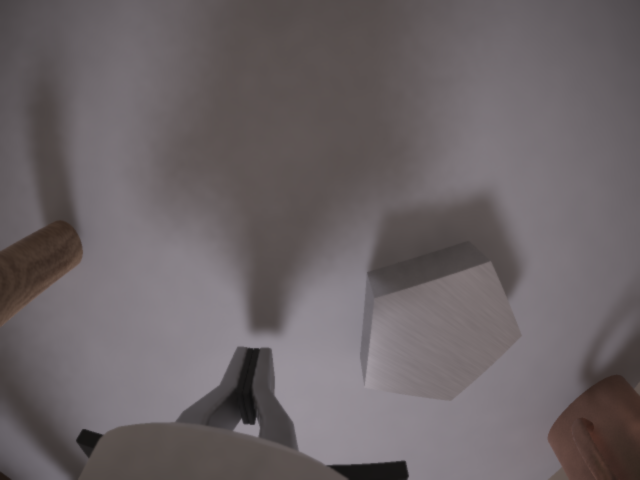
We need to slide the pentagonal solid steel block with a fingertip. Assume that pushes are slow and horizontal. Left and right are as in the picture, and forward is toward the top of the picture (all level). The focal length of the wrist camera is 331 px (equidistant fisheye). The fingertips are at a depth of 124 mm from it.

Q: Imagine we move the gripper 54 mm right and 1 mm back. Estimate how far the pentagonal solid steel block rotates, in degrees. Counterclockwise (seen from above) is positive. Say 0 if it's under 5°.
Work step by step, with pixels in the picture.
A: The push goes from [256, 363] to [392, 364].
In the picture, it goes mostly right.
The center of mass is at [437, 329]. Projected to the push's height, it's at [440, 334].
The push's line passes below the center of mass.
Pushing right, below the center of mass, turns it counterclockwise.
Answer: 8
